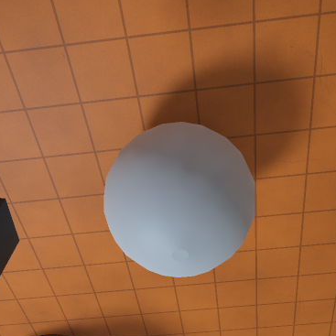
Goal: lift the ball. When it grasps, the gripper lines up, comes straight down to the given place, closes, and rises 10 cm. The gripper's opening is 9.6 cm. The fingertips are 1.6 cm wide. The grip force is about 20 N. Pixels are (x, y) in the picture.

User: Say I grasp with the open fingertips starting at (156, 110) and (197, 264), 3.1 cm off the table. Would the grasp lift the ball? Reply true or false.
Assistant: true
